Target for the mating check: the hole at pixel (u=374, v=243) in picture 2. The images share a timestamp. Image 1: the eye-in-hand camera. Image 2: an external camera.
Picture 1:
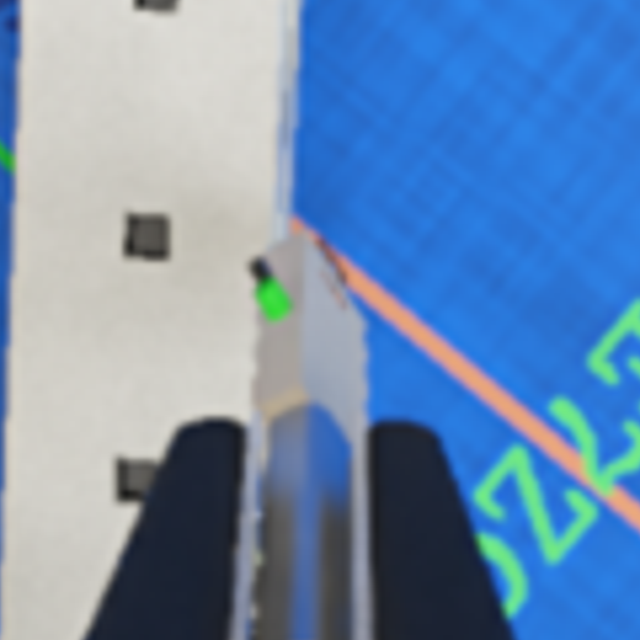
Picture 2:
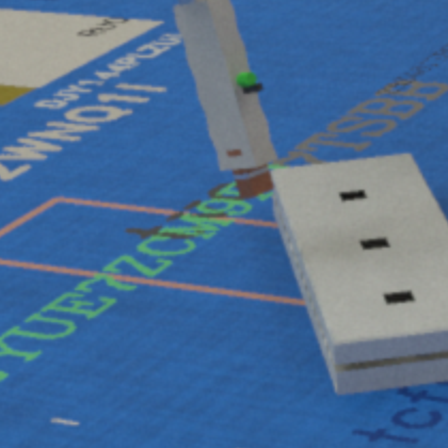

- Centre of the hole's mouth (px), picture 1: (147, 236)
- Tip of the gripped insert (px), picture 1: (314, 265)
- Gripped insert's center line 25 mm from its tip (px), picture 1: (311, 407)
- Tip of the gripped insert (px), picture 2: (257, 193)
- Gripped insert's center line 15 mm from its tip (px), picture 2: (229, 99)
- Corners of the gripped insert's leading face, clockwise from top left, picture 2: (240, 198), (260, 189), (274, 188), (254, 197)
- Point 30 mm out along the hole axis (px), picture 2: (360, 59)
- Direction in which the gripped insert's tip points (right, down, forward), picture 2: [0.28, 0.96, 0.09]
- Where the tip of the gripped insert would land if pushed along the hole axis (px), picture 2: (263, 259)
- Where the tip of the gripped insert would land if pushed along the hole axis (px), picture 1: (337, 240)
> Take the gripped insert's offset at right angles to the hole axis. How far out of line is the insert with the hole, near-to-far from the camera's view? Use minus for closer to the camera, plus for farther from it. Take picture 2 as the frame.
-3 mm
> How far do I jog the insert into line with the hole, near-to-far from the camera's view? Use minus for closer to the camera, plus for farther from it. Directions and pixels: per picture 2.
+3 mm
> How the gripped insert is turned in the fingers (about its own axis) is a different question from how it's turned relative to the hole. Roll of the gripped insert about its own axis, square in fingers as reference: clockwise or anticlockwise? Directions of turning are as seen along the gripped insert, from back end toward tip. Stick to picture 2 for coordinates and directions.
Anticlockwise
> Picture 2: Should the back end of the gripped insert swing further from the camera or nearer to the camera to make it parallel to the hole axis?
Nearer
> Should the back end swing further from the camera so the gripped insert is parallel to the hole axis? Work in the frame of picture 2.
No
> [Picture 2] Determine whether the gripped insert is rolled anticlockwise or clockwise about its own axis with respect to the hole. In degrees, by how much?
Unclear from this view: somewhere between 27° anticlockwise and 57° anticlockwise. A closer look or another angle would help.
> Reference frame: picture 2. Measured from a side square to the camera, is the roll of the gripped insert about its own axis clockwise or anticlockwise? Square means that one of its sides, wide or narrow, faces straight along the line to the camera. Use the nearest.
Anticlockwise
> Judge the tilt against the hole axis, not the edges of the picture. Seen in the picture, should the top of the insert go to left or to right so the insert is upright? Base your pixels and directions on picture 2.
right
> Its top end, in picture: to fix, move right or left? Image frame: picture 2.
right
